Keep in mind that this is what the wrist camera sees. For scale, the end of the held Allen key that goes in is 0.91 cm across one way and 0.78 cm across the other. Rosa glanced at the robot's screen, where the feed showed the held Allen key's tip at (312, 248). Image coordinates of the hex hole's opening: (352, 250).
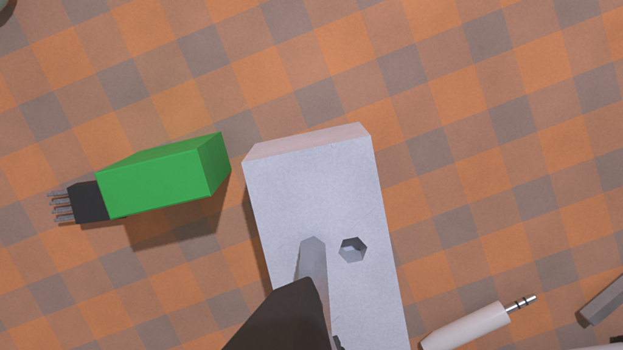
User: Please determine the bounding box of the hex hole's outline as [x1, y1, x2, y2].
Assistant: [338, 237, 366, 263]
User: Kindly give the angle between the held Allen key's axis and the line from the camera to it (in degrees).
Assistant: 21°
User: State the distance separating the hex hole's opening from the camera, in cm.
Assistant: 16.2 cm
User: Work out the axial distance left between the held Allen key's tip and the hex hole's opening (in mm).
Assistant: 1.2 mm
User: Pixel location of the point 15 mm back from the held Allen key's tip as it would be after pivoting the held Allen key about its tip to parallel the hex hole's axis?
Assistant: (312, 266)
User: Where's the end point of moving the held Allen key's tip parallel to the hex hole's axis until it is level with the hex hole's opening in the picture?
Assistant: (312, 247)
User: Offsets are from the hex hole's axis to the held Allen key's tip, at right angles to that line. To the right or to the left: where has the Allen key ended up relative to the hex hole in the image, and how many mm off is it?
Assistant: To the left, 13.0 mm
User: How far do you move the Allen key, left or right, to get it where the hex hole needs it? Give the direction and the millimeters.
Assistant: 13.0 mm right
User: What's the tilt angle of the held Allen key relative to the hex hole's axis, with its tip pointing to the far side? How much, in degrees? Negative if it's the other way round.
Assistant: 0
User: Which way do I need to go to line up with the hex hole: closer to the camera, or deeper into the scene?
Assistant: Deeper into the scene.
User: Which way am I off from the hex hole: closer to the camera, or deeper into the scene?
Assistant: Closer to the camera.
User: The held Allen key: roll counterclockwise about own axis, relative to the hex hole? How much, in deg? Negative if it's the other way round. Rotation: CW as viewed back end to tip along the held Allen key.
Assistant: 12
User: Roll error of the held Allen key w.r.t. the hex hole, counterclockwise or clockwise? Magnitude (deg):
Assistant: counterclockwise, 12°
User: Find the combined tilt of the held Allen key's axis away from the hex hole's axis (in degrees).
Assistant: 0°
